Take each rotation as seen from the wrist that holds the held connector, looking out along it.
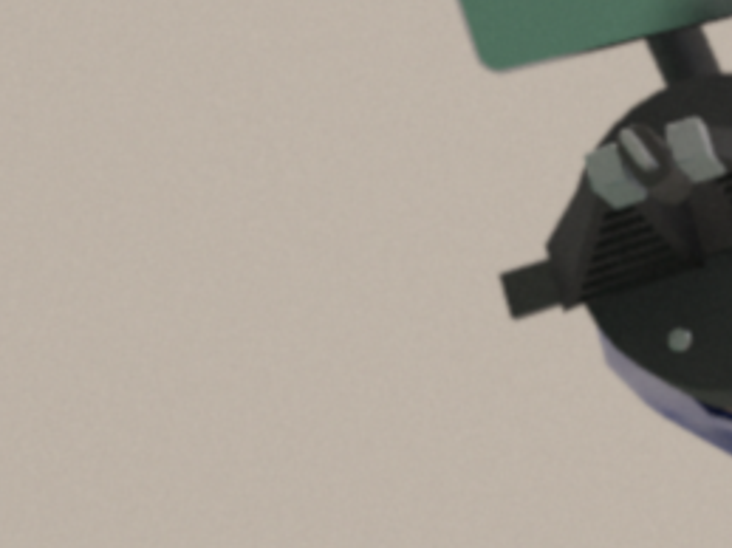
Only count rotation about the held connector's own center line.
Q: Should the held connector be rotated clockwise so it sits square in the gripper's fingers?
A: no
